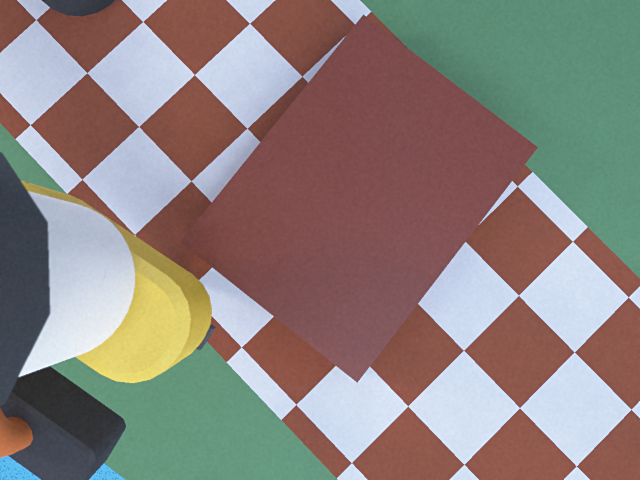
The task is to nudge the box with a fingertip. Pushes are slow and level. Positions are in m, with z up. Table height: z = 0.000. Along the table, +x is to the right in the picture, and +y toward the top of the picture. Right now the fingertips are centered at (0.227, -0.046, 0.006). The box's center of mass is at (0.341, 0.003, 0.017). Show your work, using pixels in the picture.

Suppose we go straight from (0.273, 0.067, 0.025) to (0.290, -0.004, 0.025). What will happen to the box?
Center of mass: (358, 198)
Path: (251, 96) to (277, 207)
Looking along the push, its line passes 0.052 m right of the center of mass.
Pushing on the right turns it counterclockwise.
Answer: It slides, and turns counterclockwise by about 20° (seen from above).
